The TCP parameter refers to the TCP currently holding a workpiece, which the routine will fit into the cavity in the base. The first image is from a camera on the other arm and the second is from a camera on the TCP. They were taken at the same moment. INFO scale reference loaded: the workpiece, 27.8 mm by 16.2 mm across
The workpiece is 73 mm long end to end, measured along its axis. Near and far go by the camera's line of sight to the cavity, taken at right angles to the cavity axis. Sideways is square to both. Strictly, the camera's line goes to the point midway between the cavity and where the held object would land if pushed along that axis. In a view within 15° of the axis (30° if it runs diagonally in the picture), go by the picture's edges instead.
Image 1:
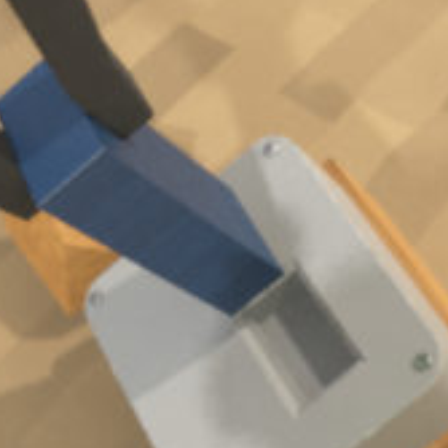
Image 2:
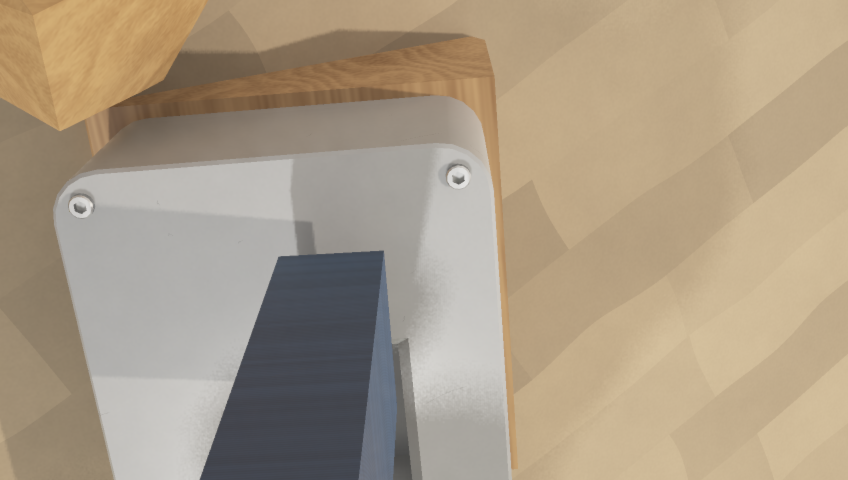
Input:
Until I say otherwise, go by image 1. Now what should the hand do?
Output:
Move the workpiece 9 mm toward the bottom of the picture and 21 mm nearer to the camera. Then guide it straight in.
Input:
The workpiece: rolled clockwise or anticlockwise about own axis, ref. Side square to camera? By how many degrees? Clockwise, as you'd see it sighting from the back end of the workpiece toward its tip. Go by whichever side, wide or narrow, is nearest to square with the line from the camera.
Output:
clockwise, 21°
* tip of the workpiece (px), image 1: [231, 251]
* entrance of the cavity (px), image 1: [293, 335]
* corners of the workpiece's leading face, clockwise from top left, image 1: [181, 230], [231, 189], [285, 274], [231, 317]
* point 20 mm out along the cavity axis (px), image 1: [254, 312]
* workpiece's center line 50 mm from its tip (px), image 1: [112, 172]
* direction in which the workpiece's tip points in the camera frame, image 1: [0.40, 0.38, 0.83]
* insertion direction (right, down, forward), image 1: [0.40, 0.39, 0.83]
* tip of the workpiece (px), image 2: [339, 333]
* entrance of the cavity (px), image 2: [356, 425]
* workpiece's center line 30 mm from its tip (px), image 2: [321, 438]
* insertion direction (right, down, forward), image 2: [-0.01, -0.37, 0.93]
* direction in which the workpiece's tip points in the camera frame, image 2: [-0.01, -0.38, 0.93]
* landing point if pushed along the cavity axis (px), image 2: [344, 308]
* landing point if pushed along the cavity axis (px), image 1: [249, 263]
